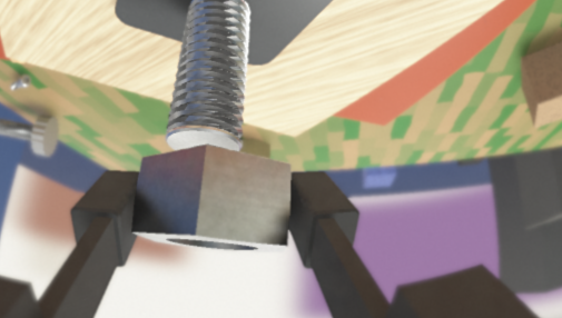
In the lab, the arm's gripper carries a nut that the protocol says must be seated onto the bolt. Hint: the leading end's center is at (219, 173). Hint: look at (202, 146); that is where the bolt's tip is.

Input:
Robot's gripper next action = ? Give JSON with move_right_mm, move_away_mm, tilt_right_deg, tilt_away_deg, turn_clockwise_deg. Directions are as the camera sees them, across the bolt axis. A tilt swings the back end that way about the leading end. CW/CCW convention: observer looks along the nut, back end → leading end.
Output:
{"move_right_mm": -4.7, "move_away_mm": 2.4, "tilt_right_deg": 0, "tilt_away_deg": 0, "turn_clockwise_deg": 0}

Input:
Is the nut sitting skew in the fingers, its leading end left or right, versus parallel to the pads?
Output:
right

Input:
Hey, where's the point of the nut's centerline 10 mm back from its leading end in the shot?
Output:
(215, 214)

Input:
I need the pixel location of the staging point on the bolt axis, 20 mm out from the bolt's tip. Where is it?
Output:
(193, 225)

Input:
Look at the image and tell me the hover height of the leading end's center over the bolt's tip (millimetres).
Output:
7.3 mm

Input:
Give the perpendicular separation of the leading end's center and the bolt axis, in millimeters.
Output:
5.3 mm
